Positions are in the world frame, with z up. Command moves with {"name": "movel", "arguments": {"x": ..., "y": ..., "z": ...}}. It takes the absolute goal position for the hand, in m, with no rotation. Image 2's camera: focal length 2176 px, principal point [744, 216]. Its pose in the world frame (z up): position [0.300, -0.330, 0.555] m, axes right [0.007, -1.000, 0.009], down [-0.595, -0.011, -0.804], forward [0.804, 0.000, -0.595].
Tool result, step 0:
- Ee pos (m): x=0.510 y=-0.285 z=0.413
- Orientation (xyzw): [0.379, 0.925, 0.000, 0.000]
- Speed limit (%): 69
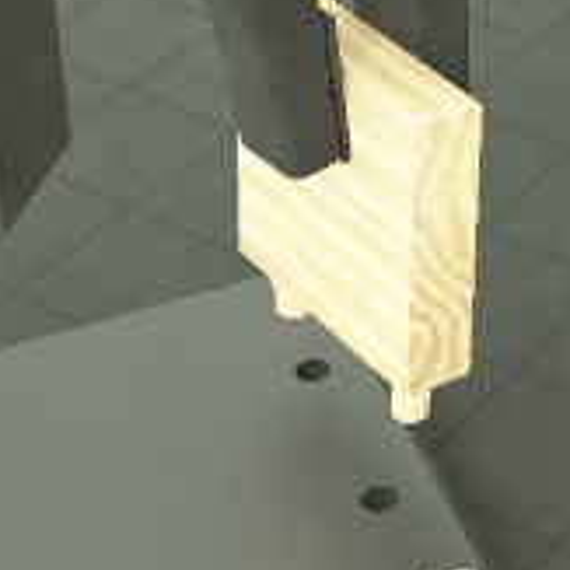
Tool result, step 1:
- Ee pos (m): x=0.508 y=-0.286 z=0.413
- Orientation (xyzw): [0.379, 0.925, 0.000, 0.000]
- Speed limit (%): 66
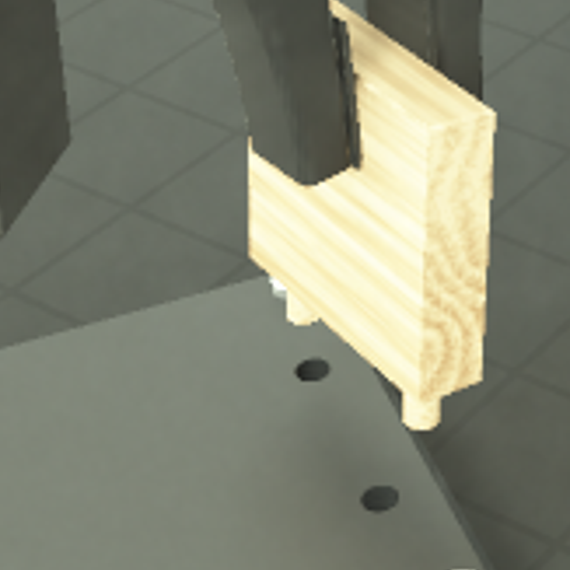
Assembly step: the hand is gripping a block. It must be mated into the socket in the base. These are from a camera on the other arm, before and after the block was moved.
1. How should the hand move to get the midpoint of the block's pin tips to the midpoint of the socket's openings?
{"name": "movel", "arguments": {"x": 0.506, "y": -0.283, "z": 0.404}}
